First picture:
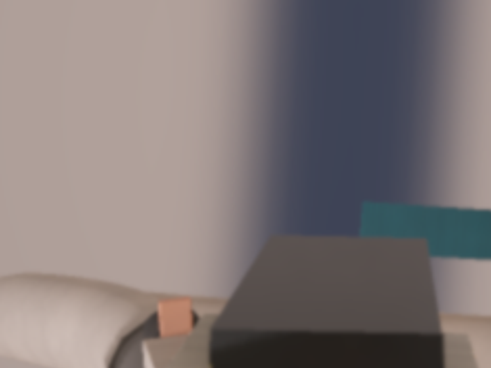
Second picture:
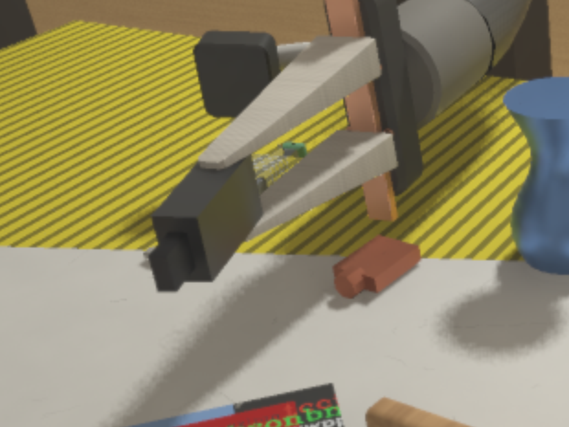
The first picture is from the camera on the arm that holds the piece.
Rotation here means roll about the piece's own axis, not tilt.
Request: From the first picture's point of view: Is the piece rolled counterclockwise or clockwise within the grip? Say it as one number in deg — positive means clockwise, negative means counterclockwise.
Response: -3.5

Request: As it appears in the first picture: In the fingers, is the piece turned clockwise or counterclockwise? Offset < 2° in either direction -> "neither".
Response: counterclockwise
